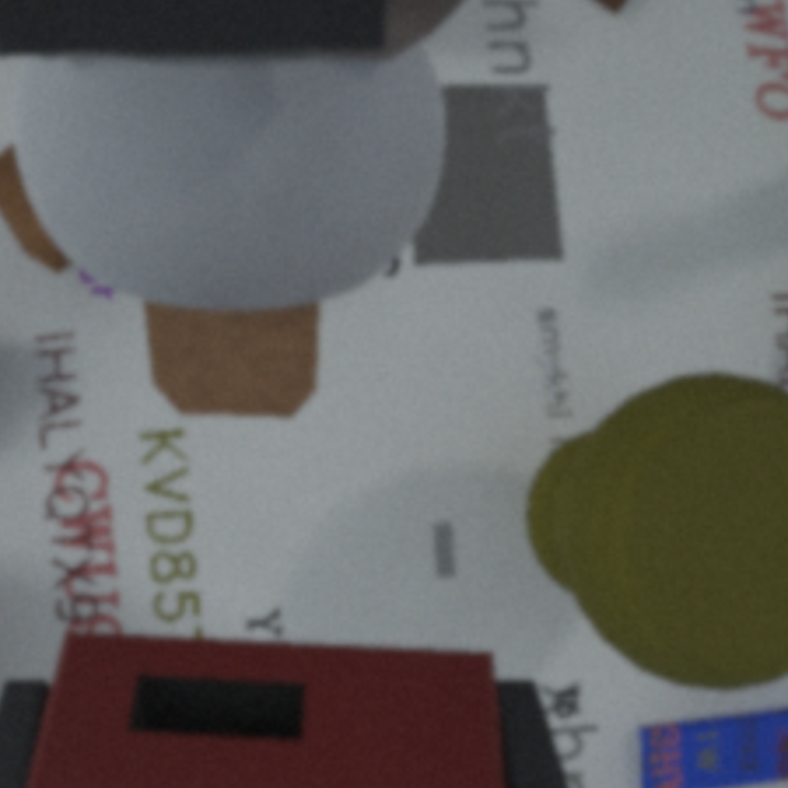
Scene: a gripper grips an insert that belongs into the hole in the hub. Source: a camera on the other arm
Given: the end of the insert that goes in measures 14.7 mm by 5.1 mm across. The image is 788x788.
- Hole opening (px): [217, 707]
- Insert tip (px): [237, 402]
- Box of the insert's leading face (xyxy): [180, 387, 294, 418]
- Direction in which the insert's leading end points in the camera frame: [0.01, 0.57, 0.82]
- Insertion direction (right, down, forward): [0.00, 0.67, 0.74]
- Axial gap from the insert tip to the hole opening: 23 mm
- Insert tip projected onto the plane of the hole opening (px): [242, 578]
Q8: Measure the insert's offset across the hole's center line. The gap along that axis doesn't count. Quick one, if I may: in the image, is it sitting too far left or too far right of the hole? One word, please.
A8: right
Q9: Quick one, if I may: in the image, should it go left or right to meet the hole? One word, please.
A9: left
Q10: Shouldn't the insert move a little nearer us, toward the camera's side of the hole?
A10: Yes
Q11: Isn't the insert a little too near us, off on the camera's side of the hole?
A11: No
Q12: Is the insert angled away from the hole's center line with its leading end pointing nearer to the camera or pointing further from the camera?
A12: Further
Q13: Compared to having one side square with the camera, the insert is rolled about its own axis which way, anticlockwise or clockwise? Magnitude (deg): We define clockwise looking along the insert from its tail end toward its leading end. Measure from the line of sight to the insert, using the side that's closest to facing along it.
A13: Clockwise, 6 deg
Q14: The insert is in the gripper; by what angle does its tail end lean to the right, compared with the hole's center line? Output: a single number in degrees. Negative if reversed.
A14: -1
